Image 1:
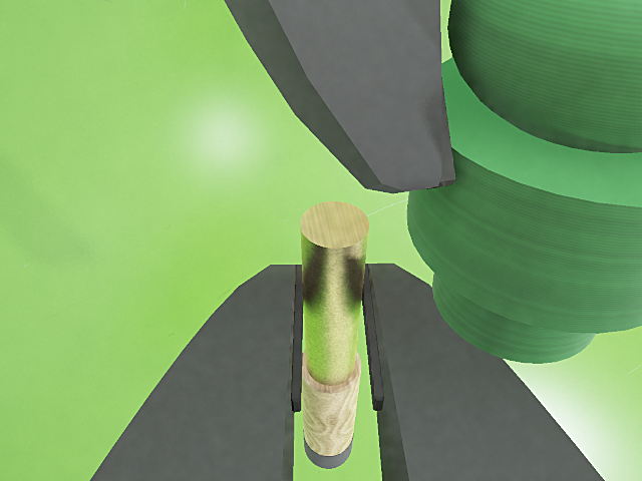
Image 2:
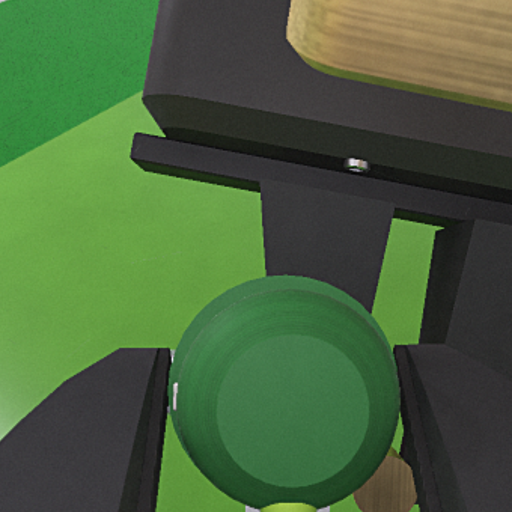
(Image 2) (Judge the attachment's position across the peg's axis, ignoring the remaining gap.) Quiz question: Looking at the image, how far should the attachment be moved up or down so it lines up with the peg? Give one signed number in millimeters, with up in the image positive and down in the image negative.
-23.8 mm
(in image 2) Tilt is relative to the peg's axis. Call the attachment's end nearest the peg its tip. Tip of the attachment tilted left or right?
Left
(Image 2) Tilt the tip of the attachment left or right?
Right
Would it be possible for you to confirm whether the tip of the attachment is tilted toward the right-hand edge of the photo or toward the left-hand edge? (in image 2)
It is tilted toward the left-hand edge.
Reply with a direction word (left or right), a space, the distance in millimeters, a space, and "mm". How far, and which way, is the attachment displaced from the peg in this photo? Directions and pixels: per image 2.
left 21.5 mm
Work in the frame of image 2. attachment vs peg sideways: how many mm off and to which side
21.5 mm, left
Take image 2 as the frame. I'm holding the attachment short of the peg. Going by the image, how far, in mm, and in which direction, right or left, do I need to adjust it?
21.5 mm, right
